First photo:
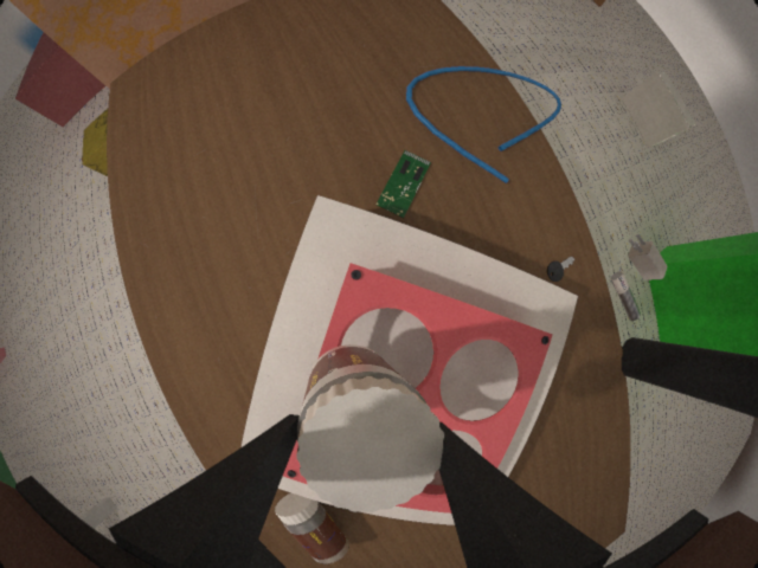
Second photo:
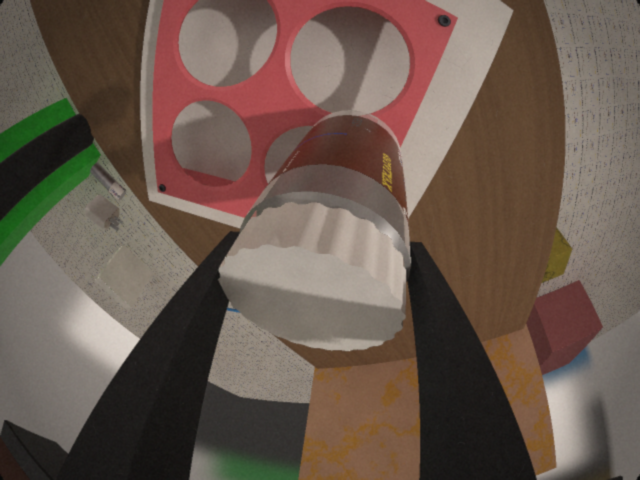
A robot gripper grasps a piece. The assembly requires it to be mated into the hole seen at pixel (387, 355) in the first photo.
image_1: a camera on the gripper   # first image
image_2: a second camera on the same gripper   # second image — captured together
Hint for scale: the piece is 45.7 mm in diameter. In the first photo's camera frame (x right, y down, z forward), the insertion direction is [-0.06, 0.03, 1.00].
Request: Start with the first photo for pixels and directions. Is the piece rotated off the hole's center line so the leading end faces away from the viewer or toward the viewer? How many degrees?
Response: away, 2°

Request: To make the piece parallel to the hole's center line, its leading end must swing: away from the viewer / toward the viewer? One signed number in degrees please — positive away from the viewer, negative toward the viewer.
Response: -2

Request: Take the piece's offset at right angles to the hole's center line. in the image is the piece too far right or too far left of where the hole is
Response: too far left

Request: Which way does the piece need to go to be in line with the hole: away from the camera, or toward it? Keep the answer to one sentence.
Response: It needs to go toward the camera.

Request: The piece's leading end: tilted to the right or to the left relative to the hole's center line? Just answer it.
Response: left

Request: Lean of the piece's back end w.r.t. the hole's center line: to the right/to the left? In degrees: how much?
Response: right, 7°
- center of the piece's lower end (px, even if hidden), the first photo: x=350, y=384
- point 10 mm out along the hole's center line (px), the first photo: x=389, y=359
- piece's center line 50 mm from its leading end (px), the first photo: x=360, y=417
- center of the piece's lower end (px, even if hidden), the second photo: x=352, y=155
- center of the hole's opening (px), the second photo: x=311, y=175
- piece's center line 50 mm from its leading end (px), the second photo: x=333, y=222
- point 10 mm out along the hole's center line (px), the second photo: x=309, y=183
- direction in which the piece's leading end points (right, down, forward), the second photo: [0.22, -0.69, 0.69]
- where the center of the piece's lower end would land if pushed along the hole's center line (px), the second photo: x=352, y=149
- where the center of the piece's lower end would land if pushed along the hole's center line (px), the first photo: x=351, y=380
